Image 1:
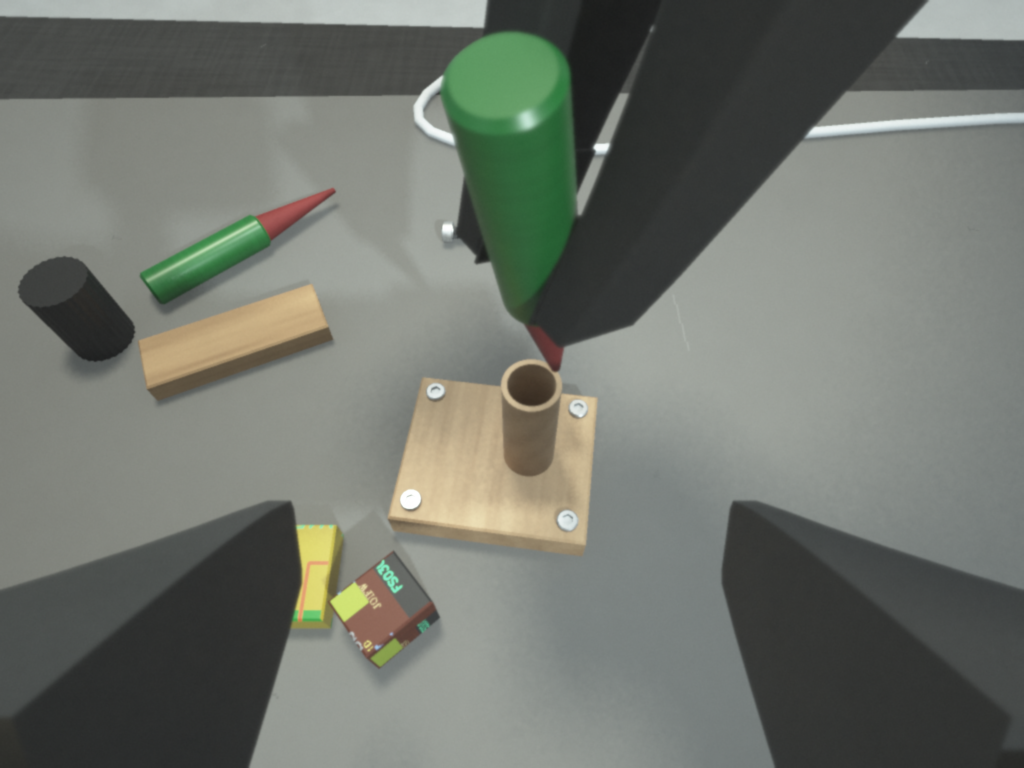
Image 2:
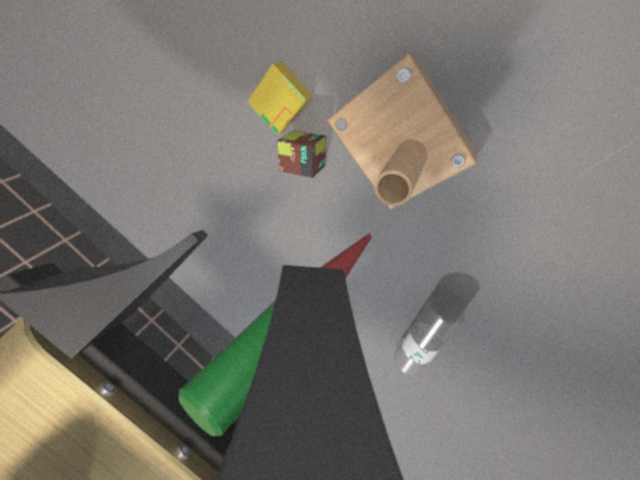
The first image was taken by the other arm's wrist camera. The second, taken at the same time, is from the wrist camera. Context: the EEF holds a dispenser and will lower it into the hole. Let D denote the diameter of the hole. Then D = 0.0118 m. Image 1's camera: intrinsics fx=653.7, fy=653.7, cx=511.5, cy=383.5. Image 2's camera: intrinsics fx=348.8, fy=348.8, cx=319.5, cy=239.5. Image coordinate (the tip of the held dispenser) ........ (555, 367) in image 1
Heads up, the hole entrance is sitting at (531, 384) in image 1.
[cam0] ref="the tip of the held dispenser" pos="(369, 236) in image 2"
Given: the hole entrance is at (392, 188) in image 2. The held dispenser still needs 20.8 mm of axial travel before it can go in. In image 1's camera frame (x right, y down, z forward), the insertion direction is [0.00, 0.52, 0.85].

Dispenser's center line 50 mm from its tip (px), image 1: (529, 224)

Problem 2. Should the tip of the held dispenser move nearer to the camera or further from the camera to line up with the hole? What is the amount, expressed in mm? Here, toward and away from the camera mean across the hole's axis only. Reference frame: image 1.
Further, 8.2 mm

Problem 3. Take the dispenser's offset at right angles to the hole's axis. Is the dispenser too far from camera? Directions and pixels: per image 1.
No

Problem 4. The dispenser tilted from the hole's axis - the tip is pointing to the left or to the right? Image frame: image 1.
Right
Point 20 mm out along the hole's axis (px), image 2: (379, 213)
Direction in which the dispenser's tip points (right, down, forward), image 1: [0.13, 0.35, 0.93]
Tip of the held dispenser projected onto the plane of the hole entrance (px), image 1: (550, 416)

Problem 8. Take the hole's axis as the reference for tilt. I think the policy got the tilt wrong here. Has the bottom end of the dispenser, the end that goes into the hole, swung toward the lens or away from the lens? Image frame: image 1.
away
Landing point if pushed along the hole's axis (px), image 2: (383, 209)
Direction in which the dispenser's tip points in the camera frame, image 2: [0.57, -0.50, 0.65]
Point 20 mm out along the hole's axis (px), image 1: (533, 335)

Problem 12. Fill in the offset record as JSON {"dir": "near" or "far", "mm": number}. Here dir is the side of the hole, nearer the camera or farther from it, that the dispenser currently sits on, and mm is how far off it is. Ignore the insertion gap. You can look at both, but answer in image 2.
{"dir": "far", "mm": 9.5}

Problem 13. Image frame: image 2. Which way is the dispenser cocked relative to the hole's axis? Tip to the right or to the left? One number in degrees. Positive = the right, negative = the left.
10.7

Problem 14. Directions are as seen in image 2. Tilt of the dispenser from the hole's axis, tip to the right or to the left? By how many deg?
Right, 10.7°
